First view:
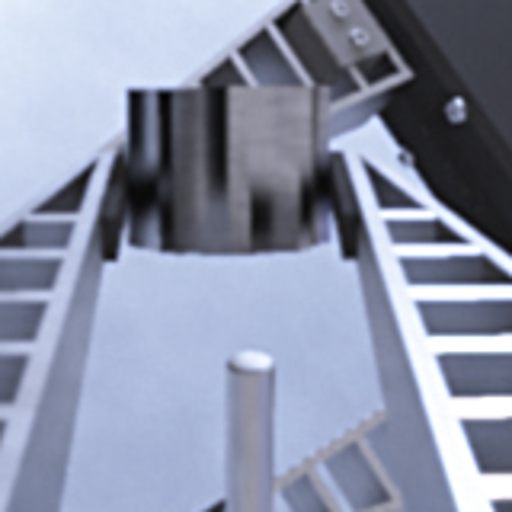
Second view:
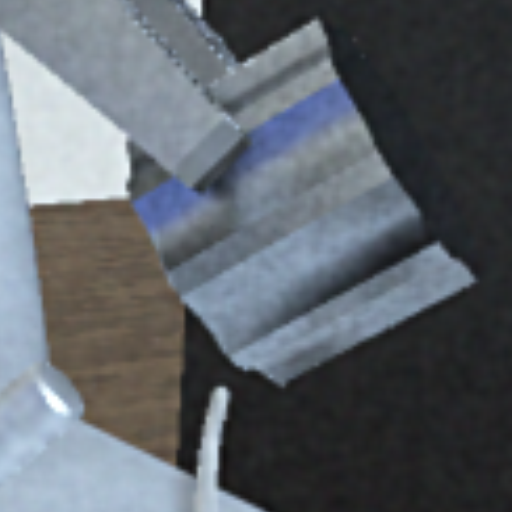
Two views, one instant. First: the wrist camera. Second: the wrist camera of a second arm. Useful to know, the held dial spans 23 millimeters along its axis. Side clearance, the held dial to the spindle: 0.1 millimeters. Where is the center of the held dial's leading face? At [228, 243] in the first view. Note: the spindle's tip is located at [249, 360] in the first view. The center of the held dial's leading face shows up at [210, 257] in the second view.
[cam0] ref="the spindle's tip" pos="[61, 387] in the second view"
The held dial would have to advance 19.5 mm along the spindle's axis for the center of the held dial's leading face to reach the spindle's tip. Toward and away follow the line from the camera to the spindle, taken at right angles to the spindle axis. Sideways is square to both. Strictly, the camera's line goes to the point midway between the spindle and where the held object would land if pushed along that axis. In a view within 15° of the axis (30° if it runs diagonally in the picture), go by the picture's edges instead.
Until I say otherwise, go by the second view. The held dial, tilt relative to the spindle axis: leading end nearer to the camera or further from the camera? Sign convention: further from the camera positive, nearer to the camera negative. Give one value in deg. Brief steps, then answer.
If it were straight, the held dial would be seen about 78° from end-on
It's seen about 73° from end-on
Its tail end leans 78 - 73 = 5° nearer to the camera, so its leading end points further from the camera
So: 5
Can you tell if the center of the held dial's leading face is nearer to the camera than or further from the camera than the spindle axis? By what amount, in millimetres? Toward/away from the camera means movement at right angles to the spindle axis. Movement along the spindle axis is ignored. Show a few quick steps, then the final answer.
The second view: leading end at [210, 257], spindle at [61, 387]
The first view: leading end at [228, 243], spindle at [249, 360]
Let g be the gap along the axis, d the offset away from the second view's camera, and s the offset downward in the second view
s ≈ -0.5 mm
In the second view it looks 19.8 mm out along the axis: 0.94 g + 0.34 d = 19.8
In the first view it looks -3.1 mm across the axis (right is positive): -0.8 d - 0.6 s = -3.1
Solving: g = 19.5 mm, d = 4.2 mm
So: further, 4.2 mm
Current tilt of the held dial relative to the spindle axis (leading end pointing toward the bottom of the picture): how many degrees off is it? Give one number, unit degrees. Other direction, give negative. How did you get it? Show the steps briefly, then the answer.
Leading end at [210, 257]
20 mm back along its center line: [381, 159]
If it were straight, that would be at [366, 133]
The difference has a component of 29.8 px toward the bottom of the picture
At about 10.31 px/mm, that's 29.8 / 10.31 = 2.9 mm
Its tail end leans asin(2.9 / 20) = 8° that way, so its leading end points toward the top of the picture
So: -8
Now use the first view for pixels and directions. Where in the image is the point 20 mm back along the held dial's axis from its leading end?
[227, 105]
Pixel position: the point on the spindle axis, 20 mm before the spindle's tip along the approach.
[249, 234]
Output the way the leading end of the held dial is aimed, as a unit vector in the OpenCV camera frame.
[0.01, 1.00, 0.06]
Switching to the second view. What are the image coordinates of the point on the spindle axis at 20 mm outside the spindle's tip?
[210, 263]
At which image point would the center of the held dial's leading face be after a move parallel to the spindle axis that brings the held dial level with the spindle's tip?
[68, 375]
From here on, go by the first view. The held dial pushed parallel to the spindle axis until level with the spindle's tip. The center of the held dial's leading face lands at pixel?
[229, 368]
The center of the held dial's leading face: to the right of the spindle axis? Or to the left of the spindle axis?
left
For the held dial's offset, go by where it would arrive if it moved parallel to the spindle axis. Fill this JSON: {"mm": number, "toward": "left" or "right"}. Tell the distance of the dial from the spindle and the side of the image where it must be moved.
{"mm": 3.1, "toward": "right"}
